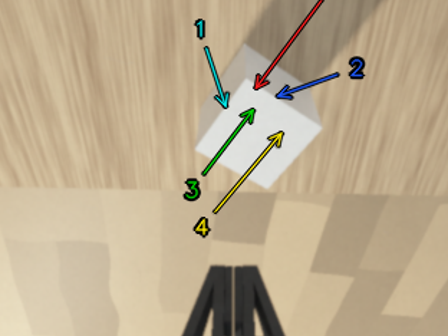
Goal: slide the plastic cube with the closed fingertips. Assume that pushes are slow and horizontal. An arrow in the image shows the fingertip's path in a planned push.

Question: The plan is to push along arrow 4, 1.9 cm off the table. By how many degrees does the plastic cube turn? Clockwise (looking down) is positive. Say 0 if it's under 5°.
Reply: -38
